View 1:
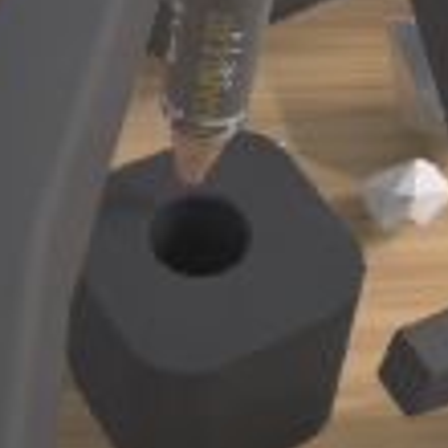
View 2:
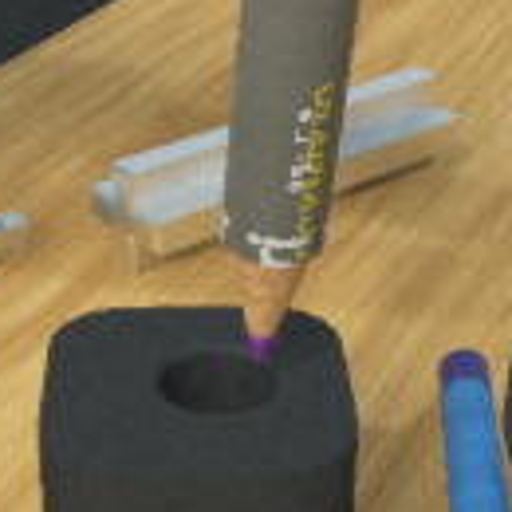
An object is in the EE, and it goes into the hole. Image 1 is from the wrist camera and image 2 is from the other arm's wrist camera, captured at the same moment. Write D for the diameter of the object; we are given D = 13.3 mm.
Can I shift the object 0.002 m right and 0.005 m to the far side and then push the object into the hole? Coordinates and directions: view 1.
No. That move goes the wrong way. Tilt the object's top 5° left and 8° to the near side, pivoting on its leading end. Move the object 0.002 m right and 0.005 m to the near side. Then guide it straight in.
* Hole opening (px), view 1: (197, 233)
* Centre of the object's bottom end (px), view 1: (186, 194)
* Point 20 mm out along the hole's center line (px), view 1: (202, 160)
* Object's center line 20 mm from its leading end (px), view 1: (203, 107)
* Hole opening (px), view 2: (217, 378)
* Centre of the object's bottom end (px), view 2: (258, 356)
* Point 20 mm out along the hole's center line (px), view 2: (218, 244)
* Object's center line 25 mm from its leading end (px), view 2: (277, 199)
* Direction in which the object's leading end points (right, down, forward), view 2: [-0.07, 0.80, 0.59]
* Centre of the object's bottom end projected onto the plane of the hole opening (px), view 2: (258, 380)
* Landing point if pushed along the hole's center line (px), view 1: (185, 207)
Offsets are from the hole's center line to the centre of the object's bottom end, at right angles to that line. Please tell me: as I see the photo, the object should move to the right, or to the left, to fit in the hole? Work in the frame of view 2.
To the left
